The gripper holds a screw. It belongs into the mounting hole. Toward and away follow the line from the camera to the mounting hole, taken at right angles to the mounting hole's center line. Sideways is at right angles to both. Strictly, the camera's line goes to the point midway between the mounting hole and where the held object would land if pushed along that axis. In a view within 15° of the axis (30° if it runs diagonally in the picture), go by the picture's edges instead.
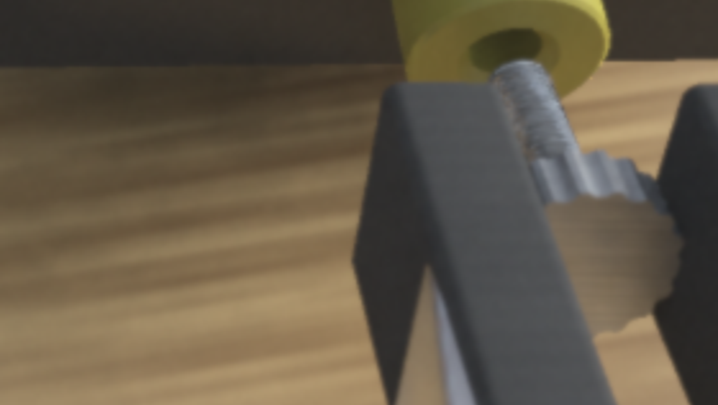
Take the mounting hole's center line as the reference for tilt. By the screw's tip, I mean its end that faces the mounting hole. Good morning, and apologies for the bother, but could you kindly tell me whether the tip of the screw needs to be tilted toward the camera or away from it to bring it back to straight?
Toward
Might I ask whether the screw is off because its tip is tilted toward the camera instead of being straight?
No
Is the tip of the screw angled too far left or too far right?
Too far left
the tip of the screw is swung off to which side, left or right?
left
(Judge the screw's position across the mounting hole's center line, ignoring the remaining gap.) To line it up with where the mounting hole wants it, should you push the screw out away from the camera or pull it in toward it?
Pull in
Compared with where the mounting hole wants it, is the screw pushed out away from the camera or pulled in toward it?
Pushed out
